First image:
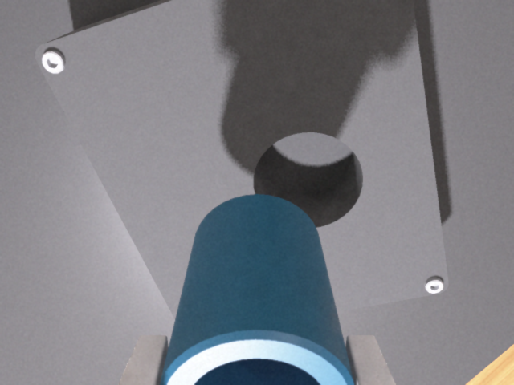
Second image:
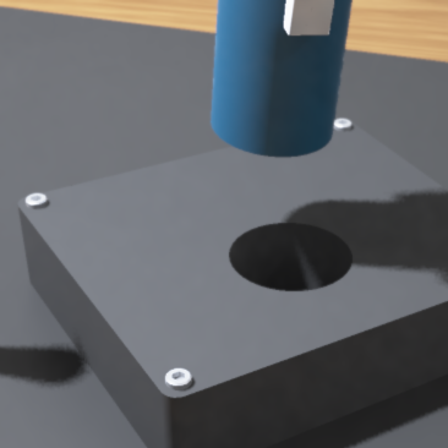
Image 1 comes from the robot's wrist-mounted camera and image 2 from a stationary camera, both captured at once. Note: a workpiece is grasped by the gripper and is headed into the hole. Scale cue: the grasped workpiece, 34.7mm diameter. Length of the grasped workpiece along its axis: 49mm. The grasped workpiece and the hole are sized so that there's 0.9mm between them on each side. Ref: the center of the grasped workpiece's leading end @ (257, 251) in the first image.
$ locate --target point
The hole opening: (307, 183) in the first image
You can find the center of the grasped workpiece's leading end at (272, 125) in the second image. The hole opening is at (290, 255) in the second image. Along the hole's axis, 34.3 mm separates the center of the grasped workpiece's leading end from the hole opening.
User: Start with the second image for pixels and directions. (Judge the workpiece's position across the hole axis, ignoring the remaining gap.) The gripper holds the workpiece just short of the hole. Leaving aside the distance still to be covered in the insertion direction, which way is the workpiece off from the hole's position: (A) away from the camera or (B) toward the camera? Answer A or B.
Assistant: A

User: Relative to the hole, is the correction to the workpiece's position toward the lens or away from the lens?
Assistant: Toward the lens

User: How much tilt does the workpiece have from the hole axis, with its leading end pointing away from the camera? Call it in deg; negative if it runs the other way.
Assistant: +2

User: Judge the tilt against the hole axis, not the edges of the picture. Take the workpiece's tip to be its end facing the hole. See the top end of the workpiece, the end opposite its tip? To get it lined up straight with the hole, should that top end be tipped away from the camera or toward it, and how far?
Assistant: Away from the camera, 2 degrees.

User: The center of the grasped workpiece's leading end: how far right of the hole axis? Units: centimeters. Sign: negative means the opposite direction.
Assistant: -0.67

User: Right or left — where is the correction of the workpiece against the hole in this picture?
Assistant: Right

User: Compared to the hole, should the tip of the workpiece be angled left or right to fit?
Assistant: Right.
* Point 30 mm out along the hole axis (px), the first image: (312, 235)
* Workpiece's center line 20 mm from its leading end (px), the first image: (257, 299)
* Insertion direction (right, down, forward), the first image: [0.05, -0.50, 0.87]
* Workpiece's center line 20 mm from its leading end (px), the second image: (278, 58)
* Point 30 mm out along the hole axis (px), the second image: (294, 164)
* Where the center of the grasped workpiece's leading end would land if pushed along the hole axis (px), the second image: (269, 229)
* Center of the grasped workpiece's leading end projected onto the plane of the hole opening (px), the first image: (262, 189)

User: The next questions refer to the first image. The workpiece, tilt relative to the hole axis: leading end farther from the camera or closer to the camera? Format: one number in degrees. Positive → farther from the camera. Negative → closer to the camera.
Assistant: +3
